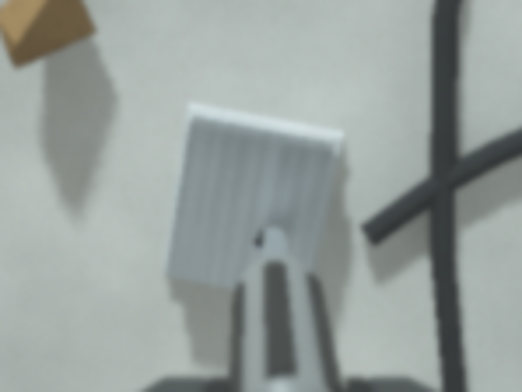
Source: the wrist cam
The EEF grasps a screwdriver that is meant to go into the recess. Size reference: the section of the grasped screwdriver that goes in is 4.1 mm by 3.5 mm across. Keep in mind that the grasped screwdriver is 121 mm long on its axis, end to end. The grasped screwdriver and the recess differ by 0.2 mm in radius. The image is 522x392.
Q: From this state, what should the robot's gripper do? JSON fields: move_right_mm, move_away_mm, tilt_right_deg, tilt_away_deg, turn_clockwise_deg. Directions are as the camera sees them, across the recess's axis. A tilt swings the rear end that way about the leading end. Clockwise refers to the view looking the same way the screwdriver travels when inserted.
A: {"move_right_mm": -1.1, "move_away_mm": 2.1, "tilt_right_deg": -3, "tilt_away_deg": 7, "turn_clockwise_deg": 10}
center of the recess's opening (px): (267, 240)
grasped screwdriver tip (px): (274, 236)
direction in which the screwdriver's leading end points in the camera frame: [0.00, -0.27, 0.96]
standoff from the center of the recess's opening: 3.7 mm
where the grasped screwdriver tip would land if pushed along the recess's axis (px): (275, 231)
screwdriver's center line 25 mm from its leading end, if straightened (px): (264, 280)
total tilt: 7°
